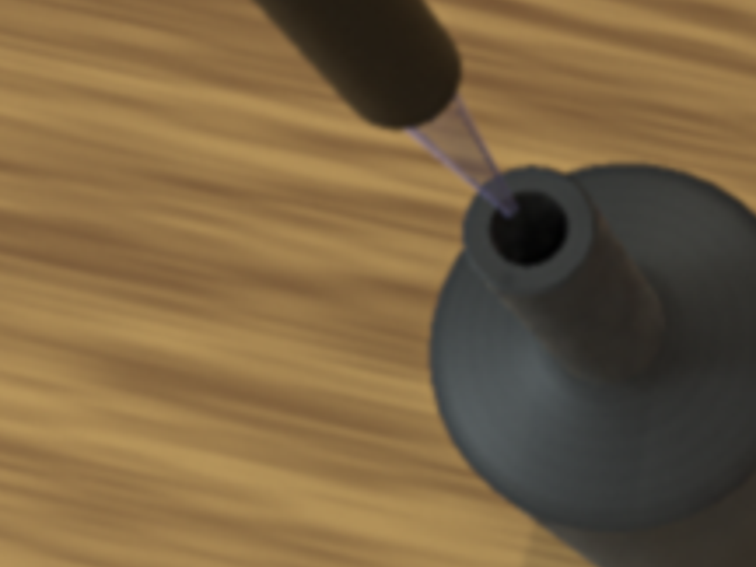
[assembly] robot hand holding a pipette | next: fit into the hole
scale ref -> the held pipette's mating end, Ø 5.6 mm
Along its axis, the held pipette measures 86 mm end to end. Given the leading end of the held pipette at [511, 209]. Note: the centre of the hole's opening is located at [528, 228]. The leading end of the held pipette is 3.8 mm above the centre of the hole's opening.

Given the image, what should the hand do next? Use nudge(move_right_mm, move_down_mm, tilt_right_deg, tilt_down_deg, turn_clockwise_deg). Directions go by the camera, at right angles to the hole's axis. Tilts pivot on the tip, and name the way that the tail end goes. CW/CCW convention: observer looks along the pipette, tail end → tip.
nudge(0.5, 0.4, -1, -1, 0)
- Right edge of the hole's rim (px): [568, 228]
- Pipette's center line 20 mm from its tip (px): [445, 127]
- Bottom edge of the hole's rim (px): [526, 267]
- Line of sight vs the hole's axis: 22°
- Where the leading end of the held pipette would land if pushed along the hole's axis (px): [522, 223]
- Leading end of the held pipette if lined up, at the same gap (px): [517, 214]
